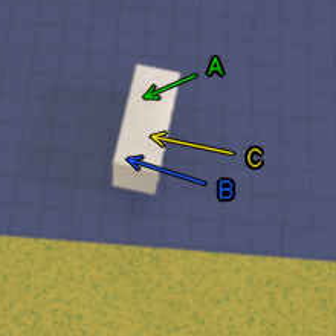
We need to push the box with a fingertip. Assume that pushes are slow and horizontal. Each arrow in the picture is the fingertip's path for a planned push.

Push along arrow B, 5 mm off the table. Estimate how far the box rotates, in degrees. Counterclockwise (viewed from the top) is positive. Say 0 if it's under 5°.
-32
